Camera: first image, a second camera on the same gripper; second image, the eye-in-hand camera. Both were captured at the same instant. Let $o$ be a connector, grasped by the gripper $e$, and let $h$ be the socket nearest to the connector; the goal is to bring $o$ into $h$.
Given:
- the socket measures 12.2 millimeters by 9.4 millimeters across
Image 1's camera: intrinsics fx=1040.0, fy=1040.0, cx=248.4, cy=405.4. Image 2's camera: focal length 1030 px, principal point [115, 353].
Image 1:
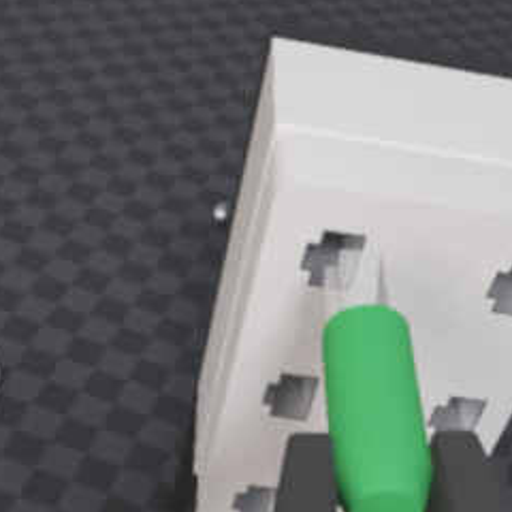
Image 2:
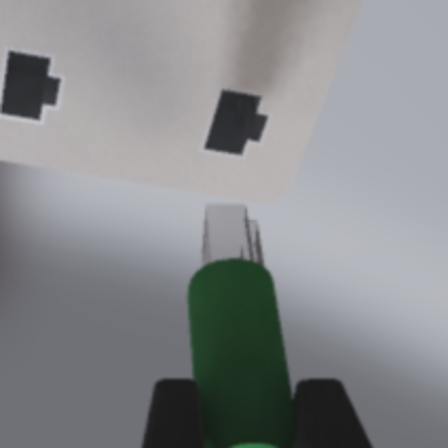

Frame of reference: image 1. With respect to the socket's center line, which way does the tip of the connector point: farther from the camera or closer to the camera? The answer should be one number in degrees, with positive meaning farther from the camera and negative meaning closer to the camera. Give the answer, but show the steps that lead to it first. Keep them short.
If it were straight, the connector would be seen about 40° from end-on
It's seen about 39° from end-on
Its rear end leans 40 - 39 = 1° closer to the camera, so its tip points farther from the camera
Final answer: 1

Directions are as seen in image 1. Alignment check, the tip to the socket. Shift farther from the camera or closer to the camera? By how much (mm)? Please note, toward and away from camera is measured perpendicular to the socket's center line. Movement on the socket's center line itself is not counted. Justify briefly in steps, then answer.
Image 1: tip at [358, 277], socket at [336, 260]
Image 2: tip at [223, 231], socket at [232, 123]
Let g be the gap along the axis, d the offset away from image 1's camera, and s the offset to the right in image 1
s ≈ 3.4 mm
In image 1 it looks 3.0 mm out along the axis: 0.63 g + 0.78 d - 0.01 s = 3.0
In image 2 it looks 17.2 mm out along the axis: 0.54 g - 0.84 d - 0.08 s = 17.2
Solving: g = 17.0 mm, d = -9.9 mm
Final answer: farther, 9.9 mm

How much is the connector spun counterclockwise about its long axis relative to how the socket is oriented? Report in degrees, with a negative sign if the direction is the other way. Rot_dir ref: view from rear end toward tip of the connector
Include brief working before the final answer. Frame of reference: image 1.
Across its tip, its midline runs from [331, 277] to [384, 276]
Matched to the socket, that would run from [332, 273] to [383, 281]
So it's rolled about 12° counterclockwise
Final answer: 12
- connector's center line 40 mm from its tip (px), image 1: [379, 457]
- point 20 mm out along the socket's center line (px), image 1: [342, 334]
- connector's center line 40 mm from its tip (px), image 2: [244, 410]
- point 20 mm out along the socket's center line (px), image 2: [243, 191]
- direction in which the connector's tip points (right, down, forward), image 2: [0.00, -0.71, 0.70]
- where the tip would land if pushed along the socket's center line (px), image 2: [215, 172]
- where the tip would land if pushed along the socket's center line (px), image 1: [351, 215]
